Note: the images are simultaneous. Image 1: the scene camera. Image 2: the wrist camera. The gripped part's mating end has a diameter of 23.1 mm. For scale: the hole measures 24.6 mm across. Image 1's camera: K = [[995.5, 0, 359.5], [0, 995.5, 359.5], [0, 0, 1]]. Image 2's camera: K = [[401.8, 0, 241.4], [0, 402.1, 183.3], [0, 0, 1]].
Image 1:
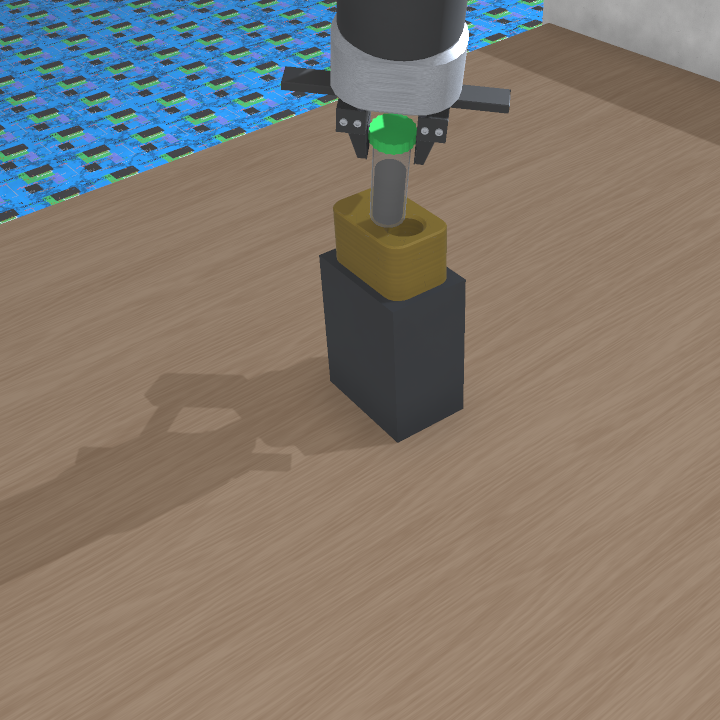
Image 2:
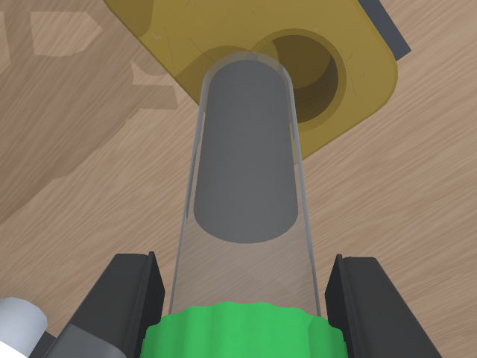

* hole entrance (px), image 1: x=404, y=225
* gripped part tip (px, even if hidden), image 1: x=387, y=215
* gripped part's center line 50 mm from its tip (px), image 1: x=391, y=157
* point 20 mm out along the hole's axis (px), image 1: x=404, y=198
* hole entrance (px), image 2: x=291, y=84
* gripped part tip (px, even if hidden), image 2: x=247, y=91
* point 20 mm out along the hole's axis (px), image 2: x=290, y=113
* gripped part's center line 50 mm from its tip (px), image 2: x=245, y=258
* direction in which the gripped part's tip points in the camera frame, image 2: [0.02, -0.73, 0.68]
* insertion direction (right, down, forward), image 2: [0.12, -0.53, 0.84]
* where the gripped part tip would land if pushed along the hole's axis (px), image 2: x=250, y=82
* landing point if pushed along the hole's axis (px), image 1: x=387, y=224
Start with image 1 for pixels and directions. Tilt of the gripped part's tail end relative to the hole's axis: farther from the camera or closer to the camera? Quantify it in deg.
closer, 15°
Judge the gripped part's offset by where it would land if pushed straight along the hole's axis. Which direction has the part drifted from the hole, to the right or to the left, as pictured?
It has drifted to the left.
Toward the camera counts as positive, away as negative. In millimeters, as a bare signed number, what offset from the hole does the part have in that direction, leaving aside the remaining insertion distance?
-1.2
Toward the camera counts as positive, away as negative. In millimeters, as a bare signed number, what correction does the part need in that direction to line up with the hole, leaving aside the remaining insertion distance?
1.2
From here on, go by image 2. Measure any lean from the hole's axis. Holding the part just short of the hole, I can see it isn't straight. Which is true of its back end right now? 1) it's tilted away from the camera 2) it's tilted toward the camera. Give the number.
1
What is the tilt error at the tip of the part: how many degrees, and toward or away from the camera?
14° toward the camera
